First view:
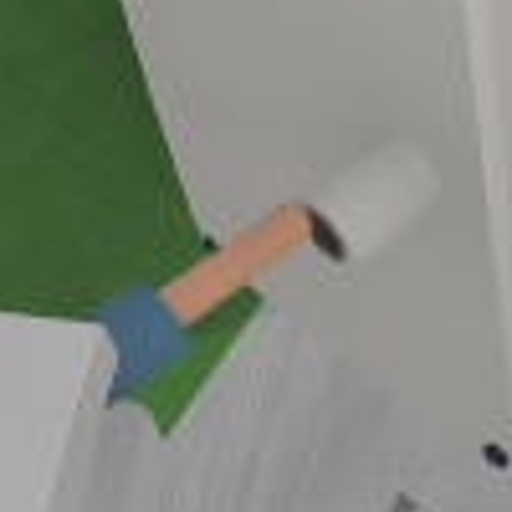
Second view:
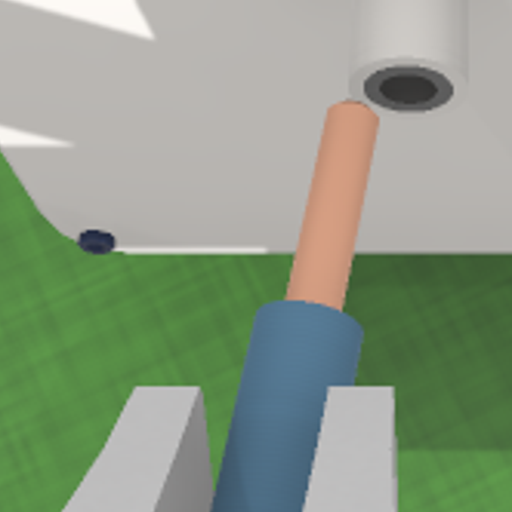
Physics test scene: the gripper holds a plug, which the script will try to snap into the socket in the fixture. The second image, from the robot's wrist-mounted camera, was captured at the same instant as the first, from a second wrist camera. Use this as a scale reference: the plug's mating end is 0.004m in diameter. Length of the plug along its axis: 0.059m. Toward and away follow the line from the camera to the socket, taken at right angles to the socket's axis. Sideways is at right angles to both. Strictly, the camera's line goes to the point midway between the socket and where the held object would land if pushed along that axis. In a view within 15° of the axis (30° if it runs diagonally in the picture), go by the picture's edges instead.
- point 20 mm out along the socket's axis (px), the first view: (168, 355)
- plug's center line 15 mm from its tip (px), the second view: (317, 286)
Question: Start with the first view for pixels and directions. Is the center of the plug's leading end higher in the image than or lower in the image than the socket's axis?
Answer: higher
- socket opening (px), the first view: (322, 234)
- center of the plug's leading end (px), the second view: (354, 110)
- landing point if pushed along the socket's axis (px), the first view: (313, 206)
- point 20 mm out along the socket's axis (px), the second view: (400, 336)
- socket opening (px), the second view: (408, 89)
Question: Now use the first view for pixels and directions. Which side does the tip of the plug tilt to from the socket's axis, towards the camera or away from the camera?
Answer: away
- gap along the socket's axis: 1.7 mm
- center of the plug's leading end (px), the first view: (300, 216)
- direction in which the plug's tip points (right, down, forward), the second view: [0.12, -0.87, 0.48]
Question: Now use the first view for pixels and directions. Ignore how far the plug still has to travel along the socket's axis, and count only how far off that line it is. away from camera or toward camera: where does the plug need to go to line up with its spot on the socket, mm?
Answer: away from camera, 3.0 mm
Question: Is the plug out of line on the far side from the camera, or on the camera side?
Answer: On the camera side, 3.0 mm.
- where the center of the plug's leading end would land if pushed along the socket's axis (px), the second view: (355, 91)
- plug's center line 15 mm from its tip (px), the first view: (184, 300)
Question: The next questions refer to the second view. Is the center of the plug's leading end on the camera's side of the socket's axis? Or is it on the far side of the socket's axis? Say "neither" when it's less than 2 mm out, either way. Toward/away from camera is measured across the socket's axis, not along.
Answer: neither
